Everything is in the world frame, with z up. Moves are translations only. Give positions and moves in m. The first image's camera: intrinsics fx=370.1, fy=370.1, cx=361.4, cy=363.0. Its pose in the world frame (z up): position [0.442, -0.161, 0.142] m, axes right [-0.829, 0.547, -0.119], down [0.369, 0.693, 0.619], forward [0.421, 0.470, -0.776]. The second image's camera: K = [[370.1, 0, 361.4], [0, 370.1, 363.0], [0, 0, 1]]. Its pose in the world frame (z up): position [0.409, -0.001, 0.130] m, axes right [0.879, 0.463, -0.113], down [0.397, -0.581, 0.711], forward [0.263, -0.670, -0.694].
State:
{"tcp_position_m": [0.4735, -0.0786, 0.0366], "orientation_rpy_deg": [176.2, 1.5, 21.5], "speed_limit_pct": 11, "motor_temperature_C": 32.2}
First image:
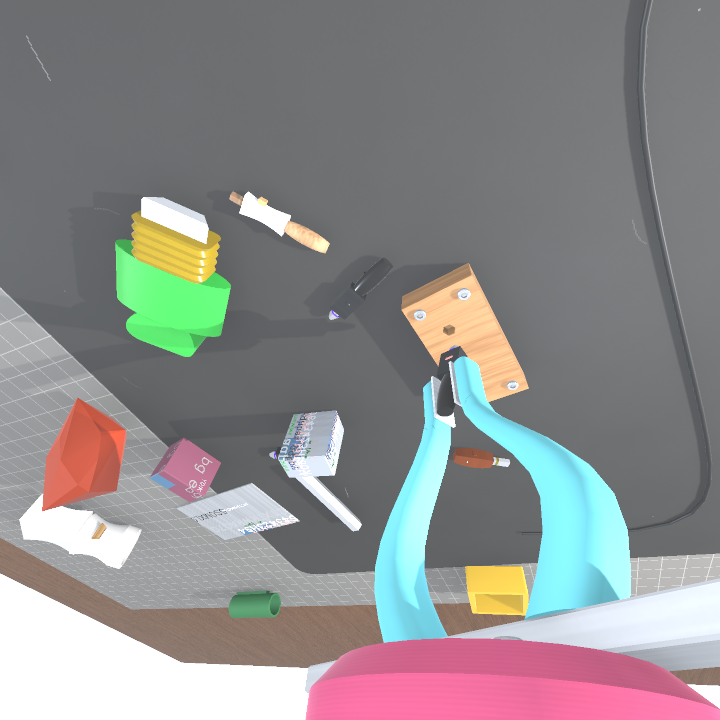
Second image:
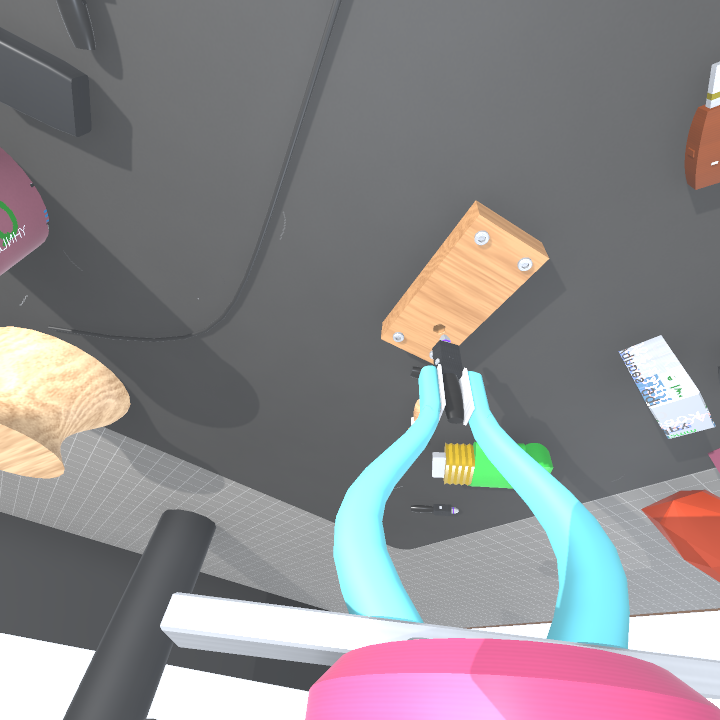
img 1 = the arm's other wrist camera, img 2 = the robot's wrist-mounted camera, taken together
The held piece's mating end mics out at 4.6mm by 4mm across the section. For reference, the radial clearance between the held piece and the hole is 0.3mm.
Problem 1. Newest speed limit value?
11%
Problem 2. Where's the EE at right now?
[0.4735, -0.0786, 0.0366]
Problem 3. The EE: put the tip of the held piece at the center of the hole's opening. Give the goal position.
[0.4741, -0.0820, 0.0286]
